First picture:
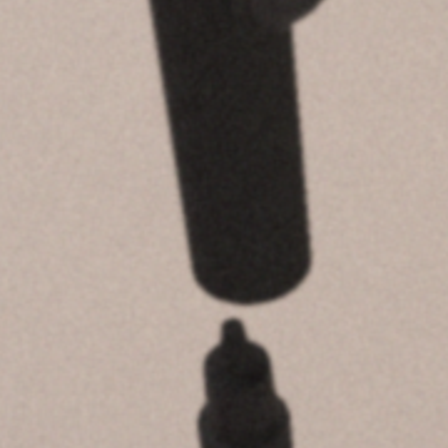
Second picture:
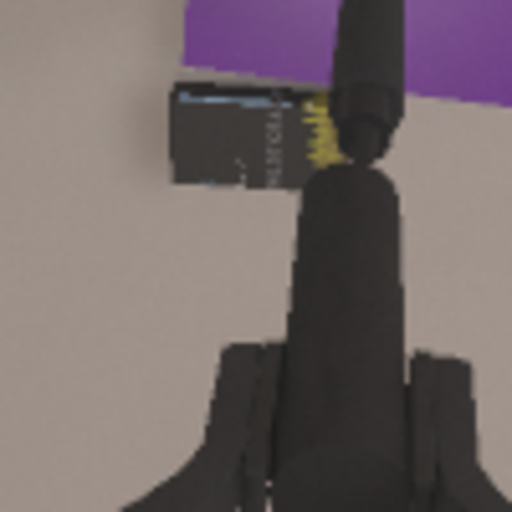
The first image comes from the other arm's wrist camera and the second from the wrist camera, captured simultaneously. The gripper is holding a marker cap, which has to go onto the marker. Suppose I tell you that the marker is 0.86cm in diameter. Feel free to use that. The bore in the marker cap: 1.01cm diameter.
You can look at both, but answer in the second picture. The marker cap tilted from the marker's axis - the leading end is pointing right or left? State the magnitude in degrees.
Left, 1.1 degrees
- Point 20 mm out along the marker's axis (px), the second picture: (358, 230)
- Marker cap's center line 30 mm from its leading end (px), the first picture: (223, 33)
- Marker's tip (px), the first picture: (232, 326)
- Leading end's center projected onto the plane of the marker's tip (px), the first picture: (257, 319)

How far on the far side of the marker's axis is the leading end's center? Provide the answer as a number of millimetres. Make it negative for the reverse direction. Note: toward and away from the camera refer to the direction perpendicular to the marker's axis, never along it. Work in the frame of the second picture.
+2.6

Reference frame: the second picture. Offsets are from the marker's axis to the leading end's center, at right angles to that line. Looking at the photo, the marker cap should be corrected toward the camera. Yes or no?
Yes
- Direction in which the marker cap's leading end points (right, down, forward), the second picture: [0.01, -0.53, 0.85]
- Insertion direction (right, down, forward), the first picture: [0.07, 0.68, 0.73]

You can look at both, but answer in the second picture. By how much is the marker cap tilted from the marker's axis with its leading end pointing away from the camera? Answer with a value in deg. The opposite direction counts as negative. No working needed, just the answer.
0.0
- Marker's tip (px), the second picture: (362, 158)
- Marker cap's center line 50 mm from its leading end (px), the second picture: (341, 448)
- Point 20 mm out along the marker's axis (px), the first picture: (216, 192)

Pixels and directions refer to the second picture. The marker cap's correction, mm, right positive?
1.2 mm
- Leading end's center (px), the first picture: (251, 263)
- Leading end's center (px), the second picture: (349, 205)
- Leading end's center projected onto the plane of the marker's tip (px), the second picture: (352, 175)
